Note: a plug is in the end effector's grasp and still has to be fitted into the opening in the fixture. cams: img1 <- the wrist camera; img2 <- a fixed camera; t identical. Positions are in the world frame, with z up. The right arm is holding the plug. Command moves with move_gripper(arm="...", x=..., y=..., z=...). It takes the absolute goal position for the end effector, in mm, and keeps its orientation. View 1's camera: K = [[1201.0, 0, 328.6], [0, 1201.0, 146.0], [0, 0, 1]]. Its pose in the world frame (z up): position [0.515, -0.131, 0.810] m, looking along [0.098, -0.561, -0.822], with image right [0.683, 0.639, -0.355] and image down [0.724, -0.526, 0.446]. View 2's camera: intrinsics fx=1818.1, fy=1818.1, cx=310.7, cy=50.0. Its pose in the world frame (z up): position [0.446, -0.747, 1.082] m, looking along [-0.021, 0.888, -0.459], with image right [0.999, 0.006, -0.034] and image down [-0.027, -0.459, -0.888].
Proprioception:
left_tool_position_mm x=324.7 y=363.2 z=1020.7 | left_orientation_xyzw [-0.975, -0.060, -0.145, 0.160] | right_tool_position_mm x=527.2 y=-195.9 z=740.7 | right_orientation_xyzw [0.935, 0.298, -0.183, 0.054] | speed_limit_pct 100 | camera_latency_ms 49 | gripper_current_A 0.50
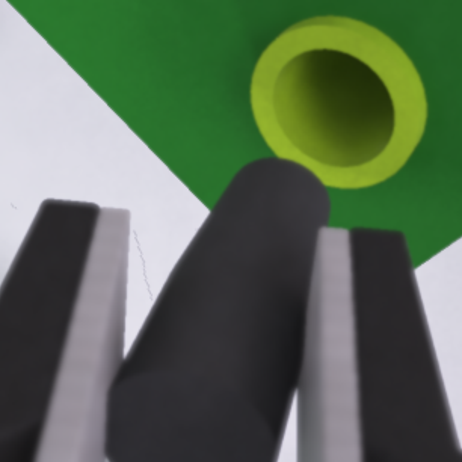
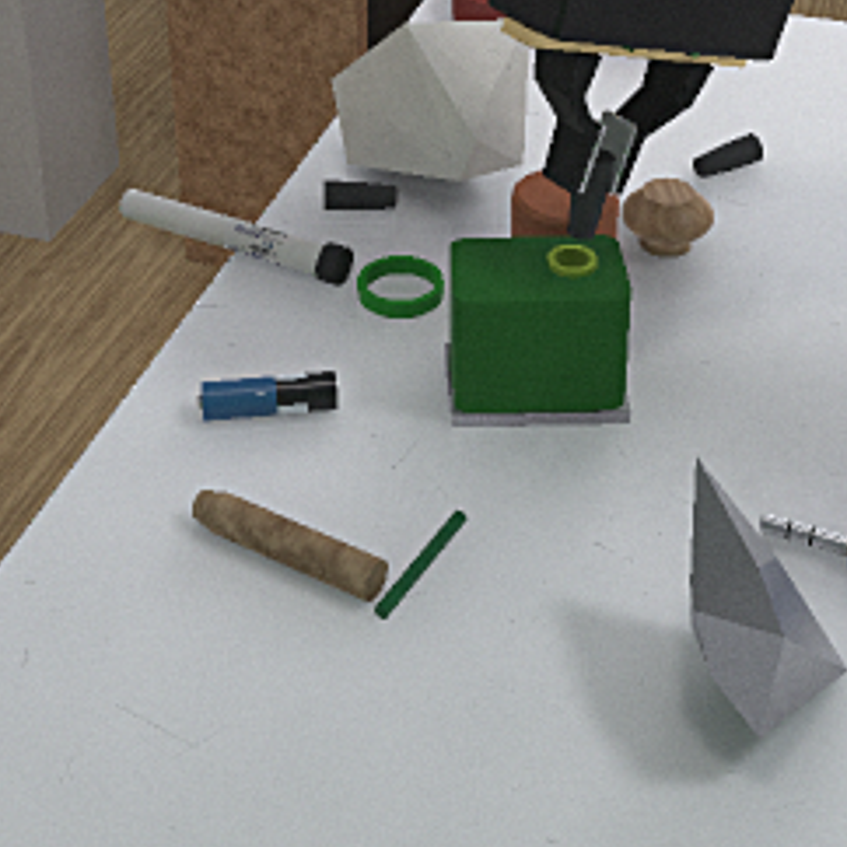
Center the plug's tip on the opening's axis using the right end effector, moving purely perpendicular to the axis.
move_gripper(arm="right", x=525.0, y=-192.7, z=740.7)
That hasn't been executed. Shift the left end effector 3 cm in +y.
move_gripper(arm="left", x=324.7, y=393.2, z=1020.7)
